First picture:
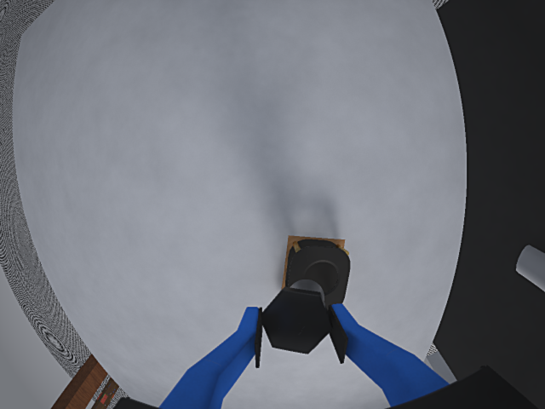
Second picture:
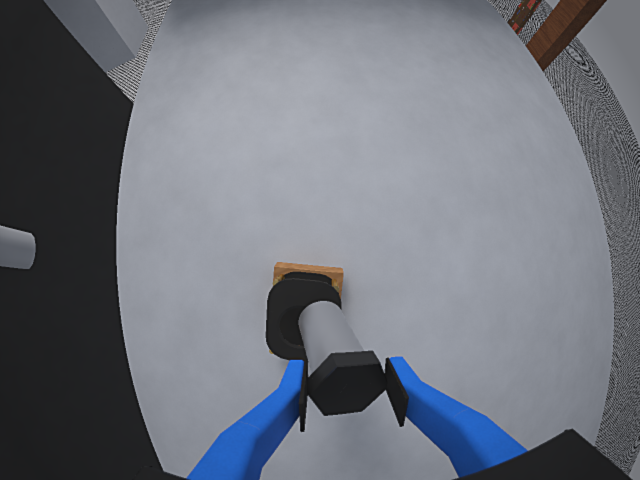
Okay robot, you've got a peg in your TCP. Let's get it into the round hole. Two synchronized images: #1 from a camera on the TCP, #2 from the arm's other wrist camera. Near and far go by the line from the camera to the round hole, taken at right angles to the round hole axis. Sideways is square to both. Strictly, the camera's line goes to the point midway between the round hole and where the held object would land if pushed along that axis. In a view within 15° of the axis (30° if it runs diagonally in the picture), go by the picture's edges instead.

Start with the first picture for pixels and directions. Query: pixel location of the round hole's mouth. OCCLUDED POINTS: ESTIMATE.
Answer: (321, 278)
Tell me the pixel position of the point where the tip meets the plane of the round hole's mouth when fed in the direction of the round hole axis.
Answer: (303, 290)
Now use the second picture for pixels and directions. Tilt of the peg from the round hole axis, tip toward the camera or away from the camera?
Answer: Toward
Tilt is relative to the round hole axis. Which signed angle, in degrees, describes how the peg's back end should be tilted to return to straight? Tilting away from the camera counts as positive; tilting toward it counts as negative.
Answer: -11°
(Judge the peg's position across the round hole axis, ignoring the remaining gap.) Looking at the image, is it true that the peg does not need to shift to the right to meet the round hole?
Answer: Yes
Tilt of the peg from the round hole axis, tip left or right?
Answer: Left
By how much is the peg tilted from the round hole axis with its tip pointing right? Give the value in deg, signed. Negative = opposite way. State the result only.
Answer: -14
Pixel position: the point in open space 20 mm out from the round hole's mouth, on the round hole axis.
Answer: (297, 338)
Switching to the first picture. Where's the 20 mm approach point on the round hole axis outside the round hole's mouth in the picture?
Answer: (326, 287)
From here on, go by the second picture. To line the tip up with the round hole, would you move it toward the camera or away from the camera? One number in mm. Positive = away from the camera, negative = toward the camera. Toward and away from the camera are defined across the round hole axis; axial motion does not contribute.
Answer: 12.8
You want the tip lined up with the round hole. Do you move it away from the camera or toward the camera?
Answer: Away
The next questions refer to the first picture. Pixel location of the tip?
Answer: (305, 297)
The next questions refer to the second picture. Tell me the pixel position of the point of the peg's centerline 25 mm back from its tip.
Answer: (329, 342)
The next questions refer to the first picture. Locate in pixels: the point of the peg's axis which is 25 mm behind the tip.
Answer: (302, 304)
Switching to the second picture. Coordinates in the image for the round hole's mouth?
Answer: (300, 327)
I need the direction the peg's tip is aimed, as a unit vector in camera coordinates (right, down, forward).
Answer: [-0.20, -0.26, 0.95]
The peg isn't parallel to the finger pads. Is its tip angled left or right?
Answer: Left
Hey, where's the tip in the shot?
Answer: (321, 320)
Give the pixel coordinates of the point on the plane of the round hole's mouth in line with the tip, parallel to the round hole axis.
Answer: (321, 314)
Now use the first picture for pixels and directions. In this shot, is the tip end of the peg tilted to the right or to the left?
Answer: It's tilted to the right.
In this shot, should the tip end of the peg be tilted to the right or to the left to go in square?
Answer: It should be tilted to the left.
